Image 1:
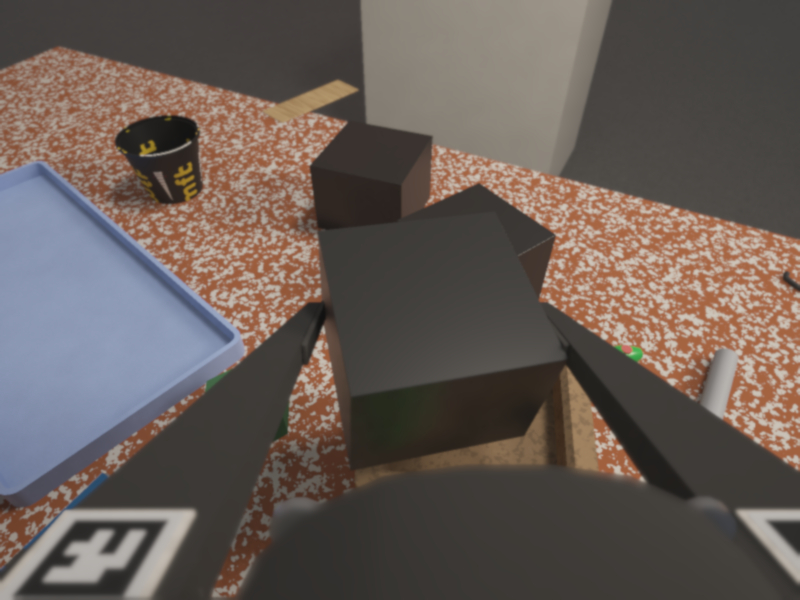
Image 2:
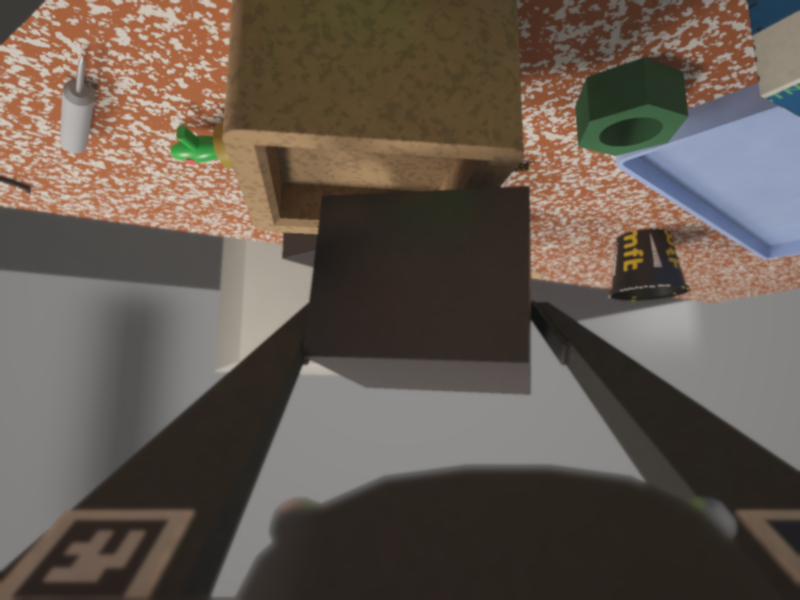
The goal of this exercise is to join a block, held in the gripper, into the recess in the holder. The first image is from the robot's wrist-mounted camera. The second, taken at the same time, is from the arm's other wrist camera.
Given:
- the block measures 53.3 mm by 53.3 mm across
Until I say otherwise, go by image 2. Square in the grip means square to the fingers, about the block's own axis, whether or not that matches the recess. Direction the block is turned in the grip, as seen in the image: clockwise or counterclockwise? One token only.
counterclockwise
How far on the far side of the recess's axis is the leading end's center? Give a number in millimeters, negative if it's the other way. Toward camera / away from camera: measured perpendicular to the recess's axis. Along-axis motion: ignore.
3.7
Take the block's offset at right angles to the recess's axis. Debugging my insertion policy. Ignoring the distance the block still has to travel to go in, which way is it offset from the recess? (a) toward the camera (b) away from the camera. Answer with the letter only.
b
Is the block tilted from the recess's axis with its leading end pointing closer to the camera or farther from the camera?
farther
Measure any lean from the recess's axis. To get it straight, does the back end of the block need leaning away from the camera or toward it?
Away from the camera
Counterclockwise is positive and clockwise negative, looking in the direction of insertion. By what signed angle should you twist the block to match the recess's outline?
-21.7°
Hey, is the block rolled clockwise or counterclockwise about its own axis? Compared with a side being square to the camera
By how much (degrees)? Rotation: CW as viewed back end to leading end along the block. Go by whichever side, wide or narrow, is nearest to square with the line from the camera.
counterclockwise, 10.7°
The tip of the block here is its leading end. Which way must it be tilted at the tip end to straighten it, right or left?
left
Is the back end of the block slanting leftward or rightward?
It slants leftward.
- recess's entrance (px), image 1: (480, 402)
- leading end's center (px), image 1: (417, 375)
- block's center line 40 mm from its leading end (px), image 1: (432, 297)
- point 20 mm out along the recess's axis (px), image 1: (487, 365)
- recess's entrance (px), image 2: (367, 198)
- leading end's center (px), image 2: (438, 233)
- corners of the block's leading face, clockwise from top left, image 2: (322, 195), (529, 185), (531, 263), (376, 266)
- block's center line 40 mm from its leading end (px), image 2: (430, 367)
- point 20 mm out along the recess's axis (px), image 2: (366, 263)
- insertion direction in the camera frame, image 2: [0.00, -0.98, 0.19]
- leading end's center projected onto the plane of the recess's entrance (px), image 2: (438, 202)
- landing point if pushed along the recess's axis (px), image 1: (416, 393)
